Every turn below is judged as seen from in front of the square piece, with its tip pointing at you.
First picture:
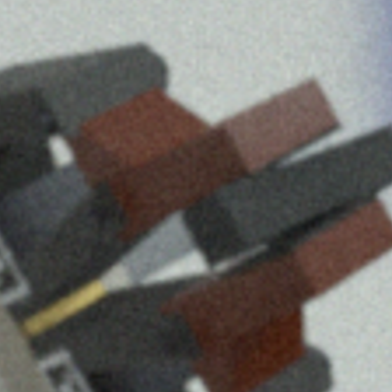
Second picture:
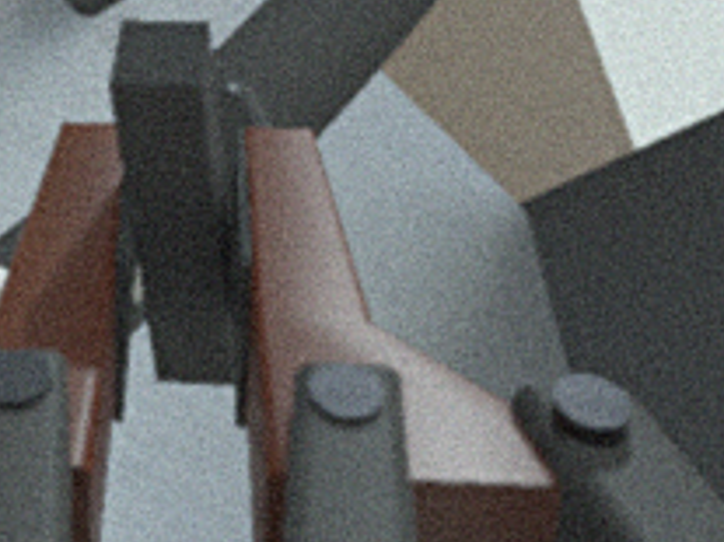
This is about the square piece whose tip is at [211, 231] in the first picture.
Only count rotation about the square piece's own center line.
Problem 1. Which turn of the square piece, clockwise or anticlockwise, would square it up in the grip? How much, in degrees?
5° clockwise
